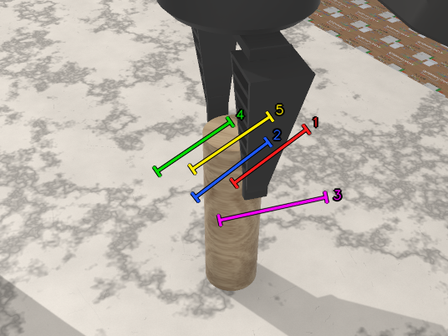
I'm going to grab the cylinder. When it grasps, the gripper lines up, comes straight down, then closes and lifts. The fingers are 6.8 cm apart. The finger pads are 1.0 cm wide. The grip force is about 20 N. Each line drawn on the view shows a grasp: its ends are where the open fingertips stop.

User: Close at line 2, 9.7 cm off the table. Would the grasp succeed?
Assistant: Yes
